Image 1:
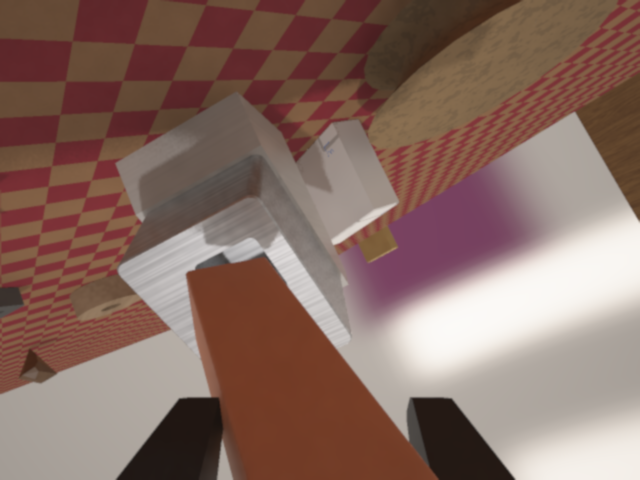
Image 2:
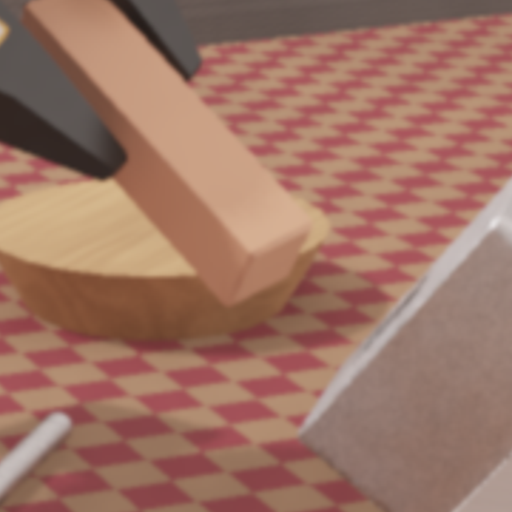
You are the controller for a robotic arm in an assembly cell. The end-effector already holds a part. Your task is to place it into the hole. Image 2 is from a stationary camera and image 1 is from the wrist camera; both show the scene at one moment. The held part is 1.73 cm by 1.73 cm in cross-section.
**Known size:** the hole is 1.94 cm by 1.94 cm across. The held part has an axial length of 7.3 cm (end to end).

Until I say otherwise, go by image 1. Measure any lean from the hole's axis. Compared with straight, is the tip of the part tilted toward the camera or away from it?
The tip is tilted 14.0° away from the camera.

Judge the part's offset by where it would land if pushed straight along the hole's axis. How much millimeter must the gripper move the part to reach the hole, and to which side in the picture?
2.0 mm to the right

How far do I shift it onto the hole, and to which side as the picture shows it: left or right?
2.0 mm to the right

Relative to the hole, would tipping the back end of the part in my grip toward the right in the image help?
No

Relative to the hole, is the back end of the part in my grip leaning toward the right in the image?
Yes

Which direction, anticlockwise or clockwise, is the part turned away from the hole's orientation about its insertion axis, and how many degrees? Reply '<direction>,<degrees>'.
clockwise,28.2

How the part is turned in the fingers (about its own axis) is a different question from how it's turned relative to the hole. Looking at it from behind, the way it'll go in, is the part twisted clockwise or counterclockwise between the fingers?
counterclockwise

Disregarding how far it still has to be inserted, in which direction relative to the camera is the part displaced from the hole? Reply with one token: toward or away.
toward
